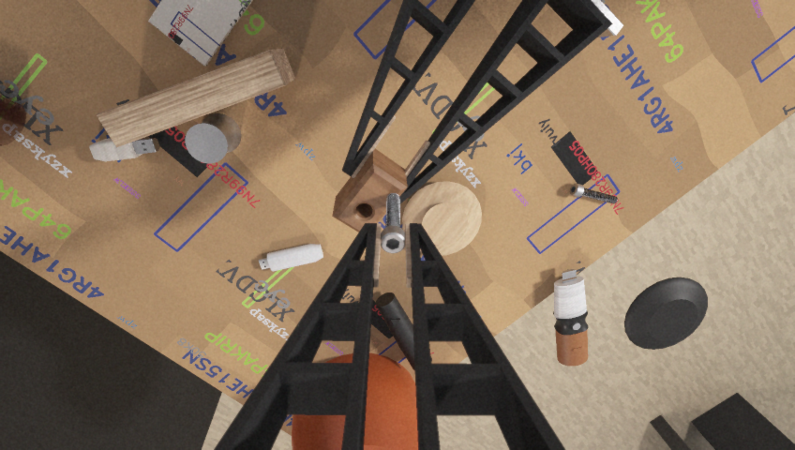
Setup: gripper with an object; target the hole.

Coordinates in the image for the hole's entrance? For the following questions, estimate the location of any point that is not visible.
(364, 211)

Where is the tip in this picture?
(393, 198)

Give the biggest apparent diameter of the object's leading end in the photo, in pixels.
13 px

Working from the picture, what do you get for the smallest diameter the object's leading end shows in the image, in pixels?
12 px

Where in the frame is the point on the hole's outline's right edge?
(372, 211)

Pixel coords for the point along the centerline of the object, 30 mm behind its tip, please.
(392, 236)

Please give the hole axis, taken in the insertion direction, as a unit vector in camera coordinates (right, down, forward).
[-0.04, -0.51, 0.86]

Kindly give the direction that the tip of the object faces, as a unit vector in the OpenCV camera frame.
[0.00, -0.53, 0.85]

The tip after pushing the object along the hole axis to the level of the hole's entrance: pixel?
(393, 198)

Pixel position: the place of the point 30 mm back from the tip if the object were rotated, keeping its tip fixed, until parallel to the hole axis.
(396, 235)

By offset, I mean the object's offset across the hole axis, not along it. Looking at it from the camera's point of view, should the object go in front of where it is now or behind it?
behind

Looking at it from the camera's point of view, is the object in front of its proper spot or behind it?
front

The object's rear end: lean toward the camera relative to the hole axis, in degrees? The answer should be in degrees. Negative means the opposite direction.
-1

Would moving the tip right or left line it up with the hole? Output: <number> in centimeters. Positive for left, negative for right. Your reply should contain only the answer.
+1.30

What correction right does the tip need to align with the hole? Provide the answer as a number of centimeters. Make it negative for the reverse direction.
-1.30

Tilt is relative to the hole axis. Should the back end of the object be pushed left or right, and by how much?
Right, 2°

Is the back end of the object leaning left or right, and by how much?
Left, 2°
